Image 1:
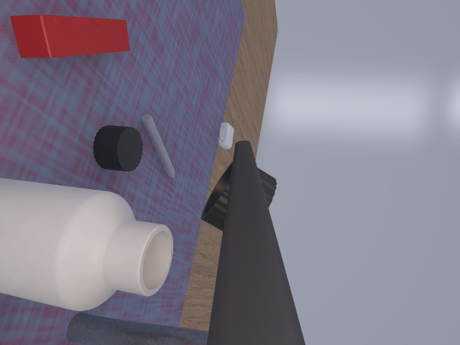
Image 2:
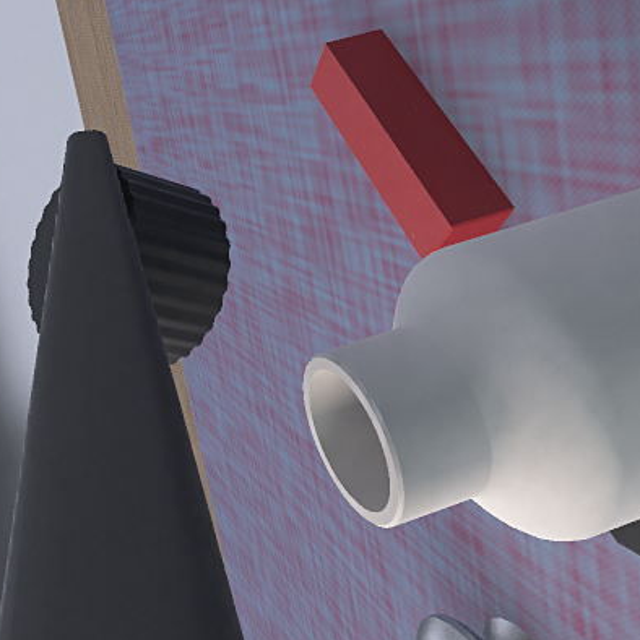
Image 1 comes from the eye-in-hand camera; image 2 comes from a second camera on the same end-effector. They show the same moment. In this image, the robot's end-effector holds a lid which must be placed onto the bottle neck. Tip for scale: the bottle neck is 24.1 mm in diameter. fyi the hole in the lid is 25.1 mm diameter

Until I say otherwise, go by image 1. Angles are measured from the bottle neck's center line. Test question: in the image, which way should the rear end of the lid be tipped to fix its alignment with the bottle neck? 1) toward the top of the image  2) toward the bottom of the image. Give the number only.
1
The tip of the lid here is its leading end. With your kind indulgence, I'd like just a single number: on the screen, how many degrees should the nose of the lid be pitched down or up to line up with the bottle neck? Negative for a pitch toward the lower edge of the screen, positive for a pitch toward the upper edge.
-21°
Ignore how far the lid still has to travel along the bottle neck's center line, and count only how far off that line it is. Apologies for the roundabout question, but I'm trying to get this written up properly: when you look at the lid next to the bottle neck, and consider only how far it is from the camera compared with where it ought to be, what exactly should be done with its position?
Move it closer to the camera
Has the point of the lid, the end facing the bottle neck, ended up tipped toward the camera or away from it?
Toward the camera
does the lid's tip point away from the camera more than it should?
no
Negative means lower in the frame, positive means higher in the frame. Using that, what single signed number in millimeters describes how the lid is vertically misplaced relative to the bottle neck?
+30.2 mm
